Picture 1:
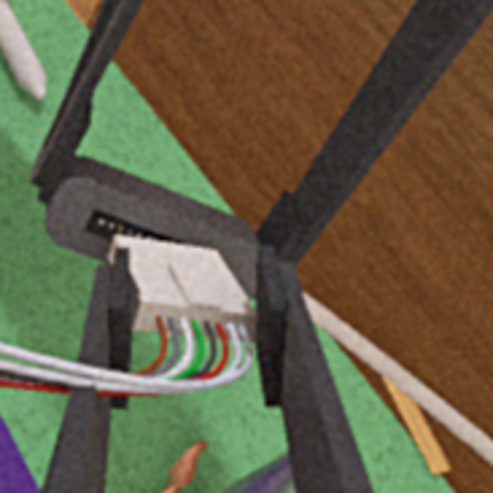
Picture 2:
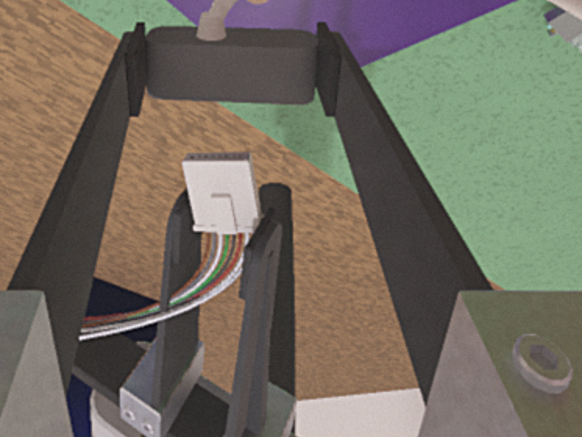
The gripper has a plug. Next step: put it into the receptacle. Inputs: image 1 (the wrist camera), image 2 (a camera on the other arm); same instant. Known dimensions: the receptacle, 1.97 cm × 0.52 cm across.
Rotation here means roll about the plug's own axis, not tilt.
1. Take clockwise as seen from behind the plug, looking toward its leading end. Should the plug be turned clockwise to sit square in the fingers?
no

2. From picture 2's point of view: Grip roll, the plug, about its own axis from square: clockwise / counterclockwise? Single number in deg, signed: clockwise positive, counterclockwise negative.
-17

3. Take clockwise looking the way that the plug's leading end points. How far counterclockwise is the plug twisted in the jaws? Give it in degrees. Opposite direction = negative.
-17

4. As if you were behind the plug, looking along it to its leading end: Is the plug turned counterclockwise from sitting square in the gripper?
no
